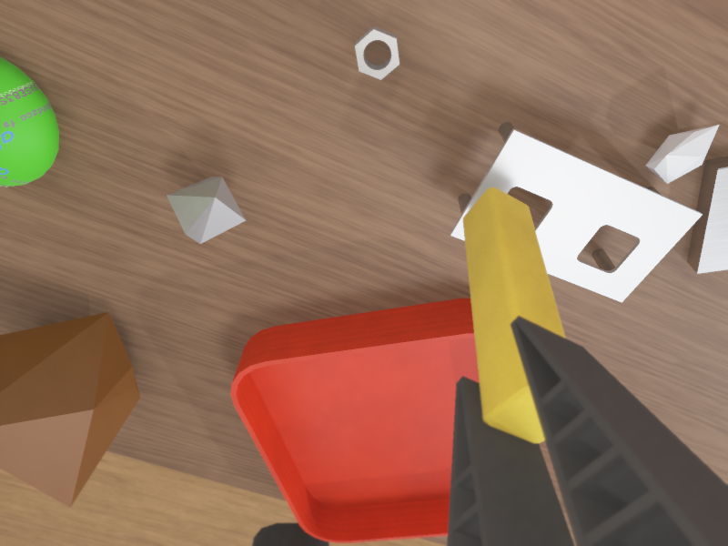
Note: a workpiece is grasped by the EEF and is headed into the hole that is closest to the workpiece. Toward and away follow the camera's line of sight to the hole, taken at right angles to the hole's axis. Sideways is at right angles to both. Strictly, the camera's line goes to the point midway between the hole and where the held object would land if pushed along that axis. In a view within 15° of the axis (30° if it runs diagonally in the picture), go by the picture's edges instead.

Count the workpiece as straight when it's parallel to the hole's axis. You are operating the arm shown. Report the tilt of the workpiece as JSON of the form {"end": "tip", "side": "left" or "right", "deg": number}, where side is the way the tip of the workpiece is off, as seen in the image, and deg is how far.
{"end": "tip", "side": "right", "deg": 6}
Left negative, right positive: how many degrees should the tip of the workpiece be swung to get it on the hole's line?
-6°
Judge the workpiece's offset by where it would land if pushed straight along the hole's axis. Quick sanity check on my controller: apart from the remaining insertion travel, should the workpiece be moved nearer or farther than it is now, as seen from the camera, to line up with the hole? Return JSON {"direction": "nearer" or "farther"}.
{"direction": "farther"}
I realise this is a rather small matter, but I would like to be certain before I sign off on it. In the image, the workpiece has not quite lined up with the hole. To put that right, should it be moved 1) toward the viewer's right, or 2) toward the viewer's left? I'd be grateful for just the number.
1
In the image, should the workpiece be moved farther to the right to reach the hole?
Yes
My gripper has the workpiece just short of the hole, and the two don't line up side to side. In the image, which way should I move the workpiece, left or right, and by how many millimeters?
Right, 7.4 mm
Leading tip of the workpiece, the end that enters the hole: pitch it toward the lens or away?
Away
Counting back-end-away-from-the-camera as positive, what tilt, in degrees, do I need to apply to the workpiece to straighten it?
-4 degrees
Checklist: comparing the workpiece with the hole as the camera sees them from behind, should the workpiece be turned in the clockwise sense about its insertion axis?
No
